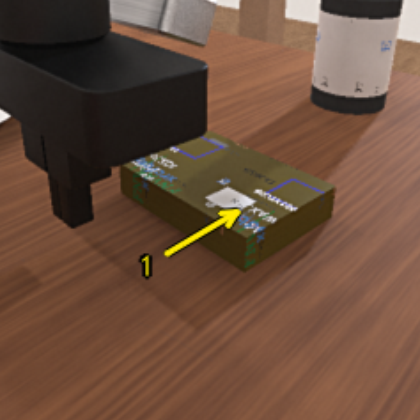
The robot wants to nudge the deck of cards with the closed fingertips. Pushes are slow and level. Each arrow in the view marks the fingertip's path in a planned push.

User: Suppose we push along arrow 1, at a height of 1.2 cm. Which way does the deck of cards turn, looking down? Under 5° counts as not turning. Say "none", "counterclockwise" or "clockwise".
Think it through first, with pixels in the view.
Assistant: The push goes from (167, 253) to (236, 212).
In the view, it goes mostly right.
The center of mass is at (224, 189).
The push's line passes below the center of mass.
Pushing right, below the center of mass, turns it counterclockwise.
Answer: counterclockwise
